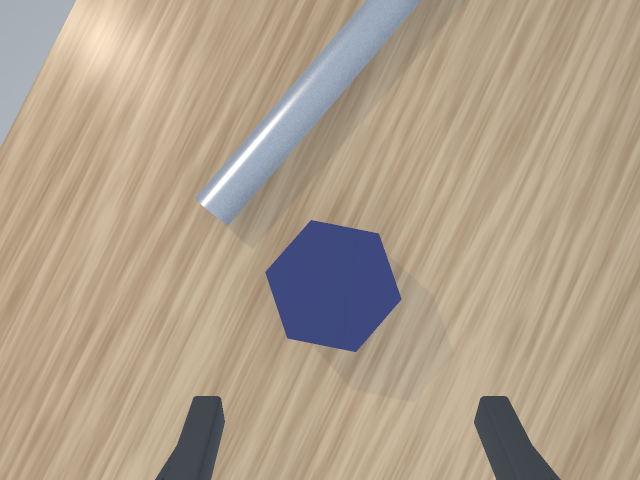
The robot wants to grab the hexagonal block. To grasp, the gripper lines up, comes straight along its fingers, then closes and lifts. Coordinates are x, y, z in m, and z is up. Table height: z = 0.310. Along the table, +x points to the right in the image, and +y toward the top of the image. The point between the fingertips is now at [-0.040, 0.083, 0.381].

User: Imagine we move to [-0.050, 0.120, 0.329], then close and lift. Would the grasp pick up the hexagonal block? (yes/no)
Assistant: yes
